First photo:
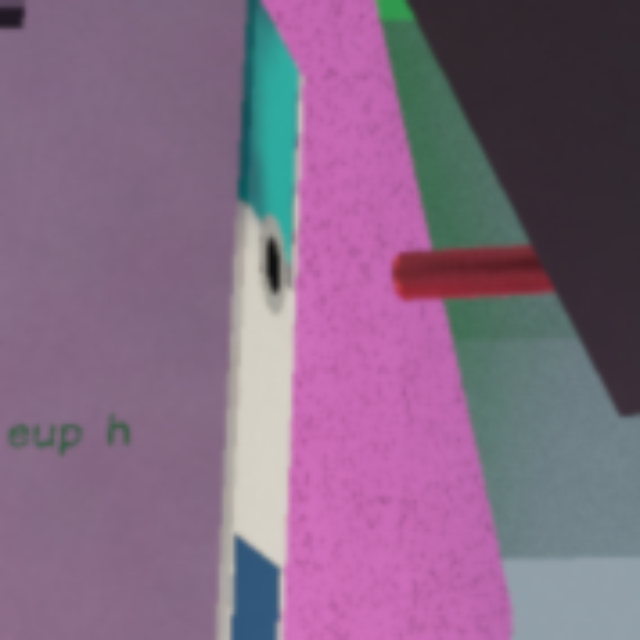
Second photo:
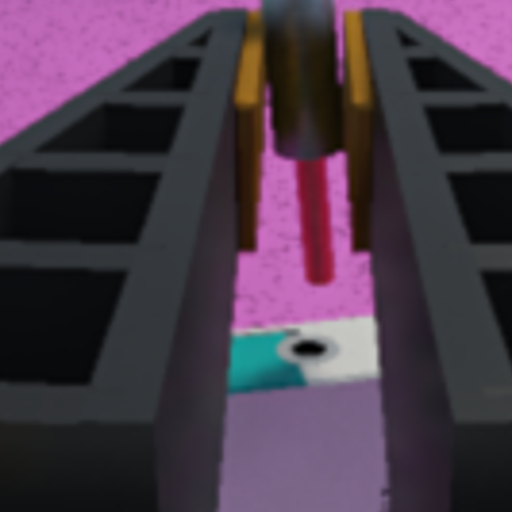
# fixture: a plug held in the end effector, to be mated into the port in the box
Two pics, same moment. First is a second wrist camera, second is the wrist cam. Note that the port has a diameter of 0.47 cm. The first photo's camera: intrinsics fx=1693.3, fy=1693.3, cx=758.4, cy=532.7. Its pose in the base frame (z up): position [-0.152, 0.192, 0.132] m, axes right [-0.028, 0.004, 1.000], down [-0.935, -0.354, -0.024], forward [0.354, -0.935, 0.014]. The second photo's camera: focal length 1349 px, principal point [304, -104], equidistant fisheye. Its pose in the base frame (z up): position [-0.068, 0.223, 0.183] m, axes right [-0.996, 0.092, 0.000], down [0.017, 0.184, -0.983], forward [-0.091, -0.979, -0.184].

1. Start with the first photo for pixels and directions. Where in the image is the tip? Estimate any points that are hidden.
[394, 276]

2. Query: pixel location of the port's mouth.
[272, 265]

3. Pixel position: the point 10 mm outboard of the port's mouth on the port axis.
[397, 262]

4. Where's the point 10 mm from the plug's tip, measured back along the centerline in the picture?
[519, 270]

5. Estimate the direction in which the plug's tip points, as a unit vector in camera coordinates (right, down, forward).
[-0.99, 0.07, -0.10]

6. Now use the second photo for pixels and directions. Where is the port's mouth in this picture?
[308, 349]

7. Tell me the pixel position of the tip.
[320, 282]

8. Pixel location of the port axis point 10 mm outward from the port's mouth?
[309, 281]

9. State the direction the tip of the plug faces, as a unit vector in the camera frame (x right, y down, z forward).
[0.08, 0.99, 0.13]

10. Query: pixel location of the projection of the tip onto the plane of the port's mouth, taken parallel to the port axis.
[320, 349]

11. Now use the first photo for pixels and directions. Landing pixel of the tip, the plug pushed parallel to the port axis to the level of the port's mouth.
[270, 279]

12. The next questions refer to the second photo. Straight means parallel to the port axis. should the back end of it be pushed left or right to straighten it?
right

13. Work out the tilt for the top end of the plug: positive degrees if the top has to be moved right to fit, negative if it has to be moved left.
+4°

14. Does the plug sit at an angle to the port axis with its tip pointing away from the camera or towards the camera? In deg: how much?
towards, 3°

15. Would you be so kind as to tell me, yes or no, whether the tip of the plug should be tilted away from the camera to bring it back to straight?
Yes

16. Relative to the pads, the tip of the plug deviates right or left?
right

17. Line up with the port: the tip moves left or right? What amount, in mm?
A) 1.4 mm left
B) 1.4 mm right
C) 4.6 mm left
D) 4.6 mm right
A
